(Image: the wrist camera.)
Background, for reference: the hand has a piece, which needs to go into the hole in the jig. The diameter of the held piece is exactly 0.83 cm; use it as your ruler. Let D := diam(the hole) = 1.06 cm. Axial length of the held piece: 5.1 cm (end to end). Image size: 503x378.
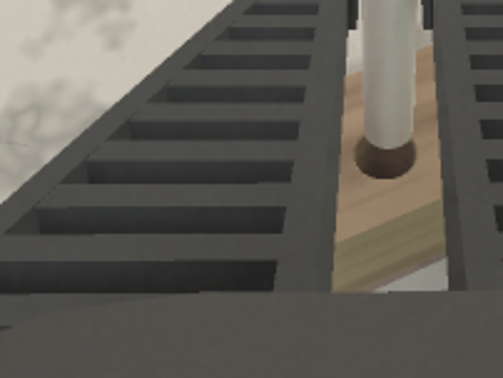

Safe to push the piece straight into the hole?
Yes. It's lined up and straight, so slide it straight in.
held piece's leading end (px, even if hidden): [388, 130]
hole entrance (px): [384, 152]
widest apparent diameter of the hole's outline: 62 px
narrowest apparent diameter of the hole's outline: 50 px
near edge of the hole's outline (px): [384, 178]
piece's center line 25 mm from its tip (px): [389, 25]
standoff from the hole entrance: 7.0 mm
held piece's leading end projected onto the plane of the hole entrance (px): [388, 155]
